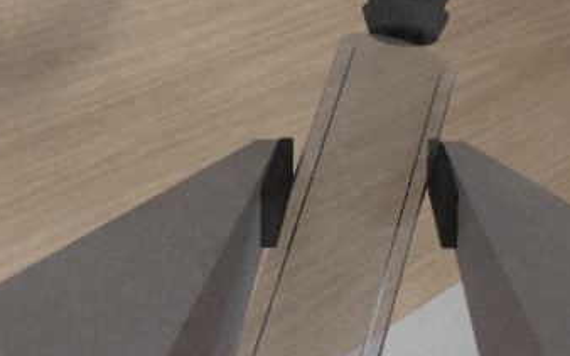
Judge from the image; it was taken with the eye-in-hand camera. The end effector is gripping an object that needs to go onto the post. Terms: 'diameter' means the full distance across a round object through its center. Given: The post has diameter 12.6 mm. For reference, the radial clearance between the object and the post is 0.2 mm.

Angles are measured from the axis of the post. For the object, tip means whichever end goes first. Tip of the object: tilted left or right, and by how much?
Right by 11°
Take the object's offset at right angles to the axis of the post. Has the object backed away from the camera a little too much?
Yes
